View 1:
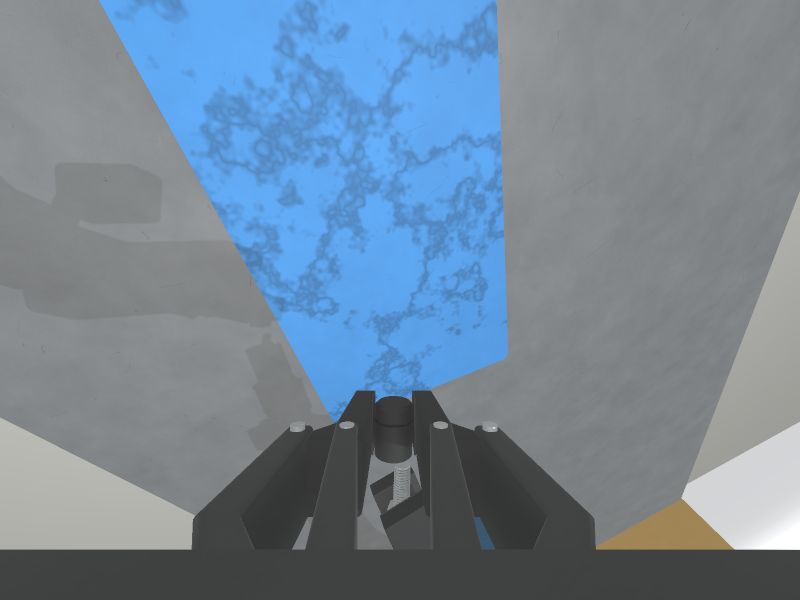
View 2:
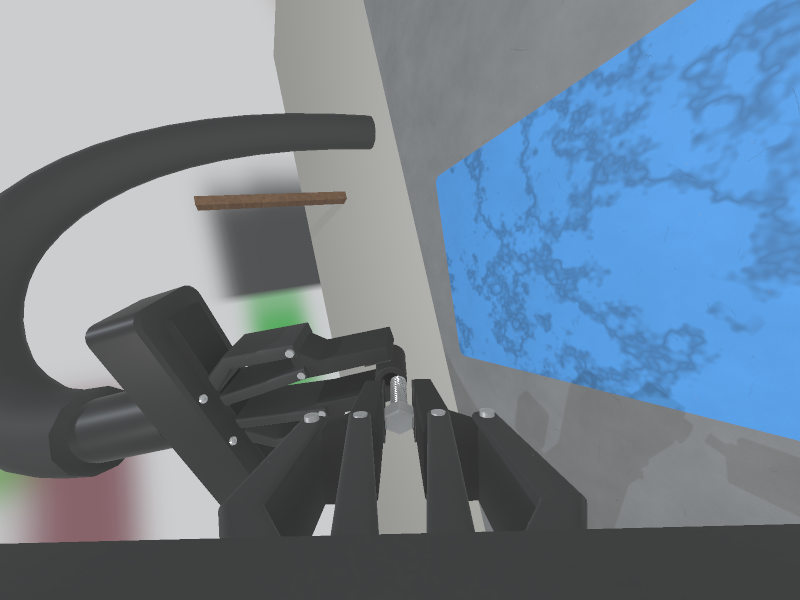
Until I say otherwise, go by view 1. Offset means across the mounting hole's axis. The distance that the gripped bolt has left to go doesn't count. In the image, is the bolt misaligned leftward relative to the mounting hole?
No
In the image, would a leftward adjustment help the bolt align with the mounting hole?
Yes
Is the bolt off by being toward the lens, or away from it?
Away from the lens, 5 mm.
